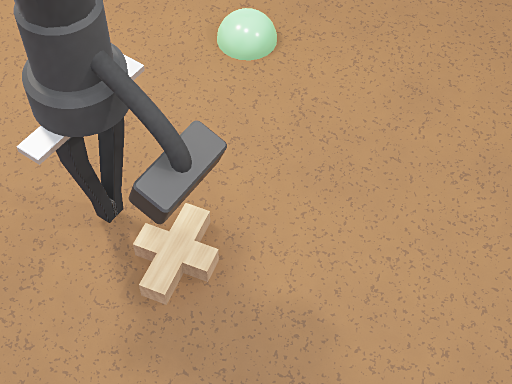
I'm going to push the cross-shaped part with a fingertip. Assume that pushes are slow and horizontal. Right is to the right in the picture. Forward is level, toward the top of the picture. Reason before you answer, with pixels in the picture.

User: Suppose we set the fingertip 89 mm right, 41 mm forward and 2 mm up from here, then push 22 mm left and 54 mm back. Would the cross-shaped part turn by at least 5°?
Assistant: Center of mass: (176, 252)
Path: (221, 171) to (192, 225)
Looking along the push, its line passes 1 mm left of the center of mass.
That leaves almost no lever to turn it.
Answer: No
